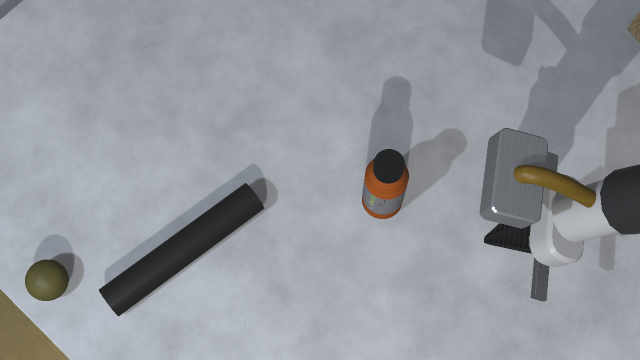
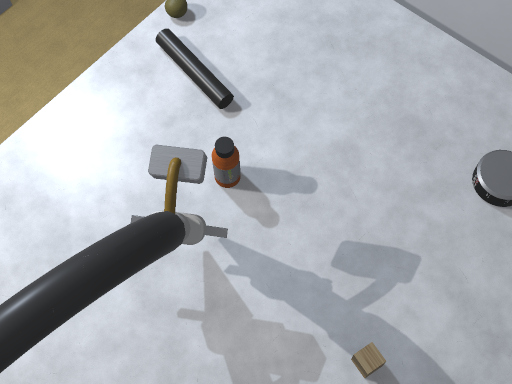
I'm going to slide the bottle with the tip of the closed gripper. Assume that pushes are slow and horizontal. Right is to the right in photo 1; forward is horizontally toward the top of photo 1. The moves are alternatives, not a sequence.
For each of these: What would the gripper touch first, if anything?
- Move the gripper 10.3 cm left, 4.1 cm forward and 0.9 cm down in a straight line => The bottle
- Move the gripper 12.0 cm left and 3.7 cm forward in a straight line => The bottle
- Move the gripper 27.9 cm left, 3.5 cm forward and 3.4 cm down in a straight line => The bottle
